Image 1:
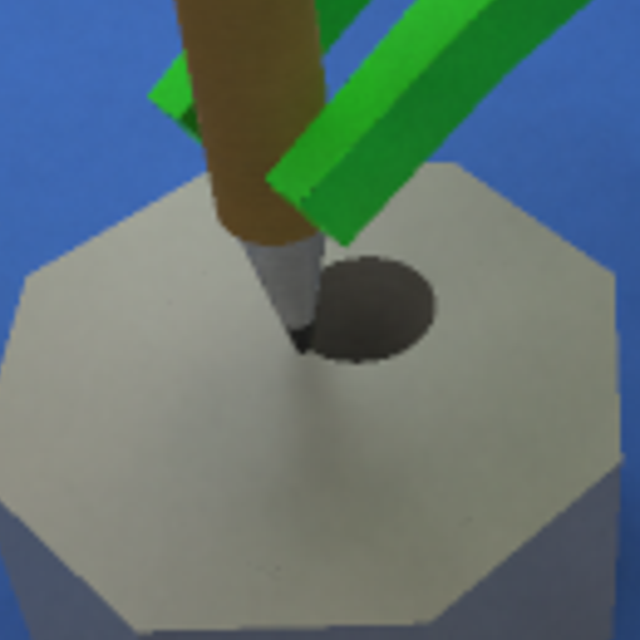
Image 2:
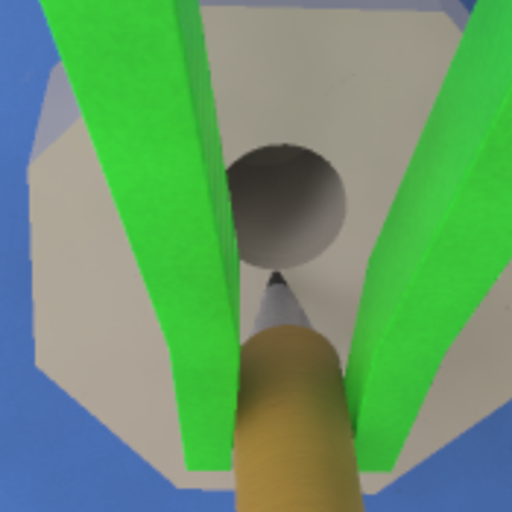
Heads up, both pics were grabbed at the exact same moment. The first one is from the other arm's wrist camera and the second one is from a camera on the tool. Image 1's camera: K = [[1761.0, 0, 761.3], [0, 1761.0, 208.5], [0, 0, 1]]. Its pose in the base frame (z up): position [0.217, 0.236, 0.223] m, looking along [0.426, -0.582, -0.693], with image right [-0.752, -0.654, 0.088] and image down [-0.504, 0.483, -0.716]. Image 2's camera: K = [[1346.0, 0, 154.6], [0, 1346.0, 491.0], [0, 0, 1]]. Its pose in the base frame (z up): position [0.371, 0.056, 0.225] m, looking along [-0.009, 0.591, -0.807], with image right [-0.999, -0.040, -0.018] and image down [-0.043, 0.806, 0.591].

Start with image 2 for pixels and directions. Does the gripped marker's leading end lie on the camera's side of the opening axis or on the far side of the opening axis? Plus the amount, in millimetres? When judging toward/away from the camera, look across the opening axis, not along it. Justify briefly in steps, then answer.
Image 2: leading end at (275, 274), opening at (278, 208)
Image 1: leading end at (303, 350), opening at (363, 308)
Let g be the gap along the axis, d the offset away from image 2's camera, and s the offset to the right in image 2
s ≈ -1.6 mm
In image 2 it looks 9.6 mm out along the axis: 0.42 g + 0.91 d + 0.01 s = 9.6
In image 1 it looks -4.7 mm out along the axis: 0.68 g - 0.54 d - 0.5 s = -4.7
Solving: g = 0.2 mm, d = 10.5 mm
Answer: 10.5 mm to the far side

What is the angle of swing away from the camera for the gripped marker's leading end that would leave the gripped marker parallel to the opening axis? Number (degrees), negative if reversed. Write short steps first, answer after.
If it were straight, the gripped marker would be seen about 27° from end-on
It's seen about 28° from end-on
Its tail end leans 28 - 27 = 1° away from the camera, so its leading end points towards the camera
Answer: 1

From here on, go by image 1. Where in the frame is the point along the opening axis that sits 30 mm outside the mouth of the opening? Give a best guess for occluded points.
(346, 145)

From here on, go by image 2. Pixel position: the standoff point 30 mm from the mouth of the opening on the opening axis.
(292, 307)

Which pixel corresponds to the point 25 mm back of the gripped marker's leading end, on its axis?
(284, 362)

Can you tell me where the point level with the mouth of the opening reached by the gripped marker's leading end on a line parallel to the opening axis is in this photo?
(275, 274)

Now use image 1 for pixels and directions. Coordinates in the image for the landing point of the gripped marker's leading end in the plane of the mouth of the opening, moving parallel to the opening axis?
(303, 351)
